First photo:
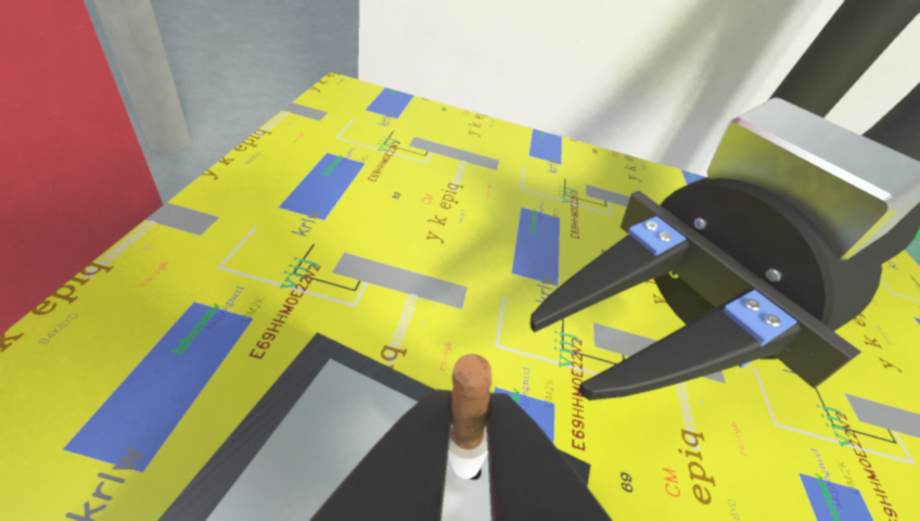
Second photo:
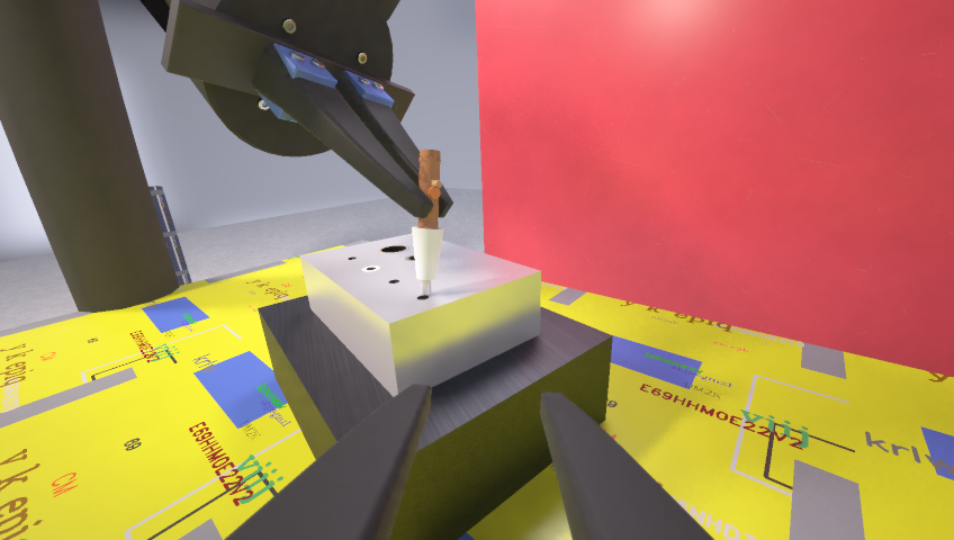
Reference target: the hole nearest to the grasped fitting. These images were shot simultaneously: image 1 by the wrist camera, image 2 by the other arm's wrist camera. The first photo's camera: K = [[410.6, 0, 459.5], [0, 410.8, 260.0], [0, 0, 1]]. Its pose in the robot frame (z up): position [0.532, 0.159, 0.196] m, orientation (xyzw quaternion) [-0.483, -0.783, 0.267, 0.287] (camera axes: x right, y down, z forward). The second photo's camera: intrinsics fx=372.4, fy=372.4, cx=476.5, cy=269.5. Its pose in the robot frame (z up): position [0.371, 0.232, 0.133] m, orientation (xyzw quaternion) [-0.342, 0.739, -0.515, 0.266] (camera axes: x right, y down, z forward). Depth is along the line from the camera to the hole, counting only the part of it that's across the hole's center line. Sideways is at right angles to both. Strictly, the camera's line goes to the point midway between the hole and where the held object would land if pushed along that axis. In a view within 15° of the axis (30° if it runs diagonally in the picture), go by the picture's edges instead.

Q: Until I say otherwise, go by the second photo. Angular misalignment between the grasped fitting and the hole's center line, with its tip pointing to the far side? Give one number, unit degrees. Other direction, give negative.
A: -7
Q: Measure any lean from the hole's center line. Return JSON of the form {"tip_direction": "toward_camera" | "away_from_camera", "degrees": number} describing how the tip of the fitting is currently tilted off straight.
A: {"tip_direction": "toward_camera", "degrees": 7}
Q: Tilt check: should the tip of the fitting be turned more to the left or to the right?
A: right
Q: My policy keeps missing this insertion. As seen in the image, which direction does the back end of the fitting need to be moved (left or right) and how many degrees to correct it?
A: Left, 7 degrees
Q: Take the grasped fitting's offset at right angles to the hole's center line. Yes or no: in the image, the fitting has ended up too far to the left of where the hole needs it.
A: No
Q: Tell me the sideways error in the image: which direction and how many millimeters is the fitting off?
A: Right, 1 mm
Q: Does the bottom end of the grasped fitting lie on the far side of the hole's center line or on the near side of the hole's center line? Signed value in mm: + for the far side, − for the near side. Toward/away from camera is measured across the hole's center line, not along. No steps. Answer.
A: 2
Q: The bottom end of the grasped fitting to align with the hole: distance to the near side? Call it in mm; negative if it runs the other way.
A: 2
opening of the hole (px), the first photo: (473, 471)
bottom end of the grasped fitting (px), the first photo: (465, 471)
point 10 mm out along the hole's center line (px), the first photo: (482, 458)
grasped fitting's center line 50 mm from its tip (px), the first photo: (472, 376)
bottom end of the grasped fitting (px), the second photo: (426, 293)
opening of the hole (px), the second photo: (422, 297)
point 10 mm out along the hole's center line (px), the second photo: (420, 272)
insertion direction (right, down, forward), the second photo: [0.04, 0.94, 0.33]
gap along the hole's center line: 0 mm
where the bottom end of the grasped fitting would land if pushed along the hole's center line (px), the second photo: (426, 295)
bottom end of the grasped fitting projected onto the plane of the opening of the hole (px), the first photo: (464, 472)
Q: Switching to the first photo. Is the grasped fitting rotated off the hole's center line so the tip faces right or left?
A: right
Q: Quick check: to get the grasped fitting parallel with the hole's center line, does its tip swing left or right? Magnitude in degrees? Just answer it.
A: left, 9 deg
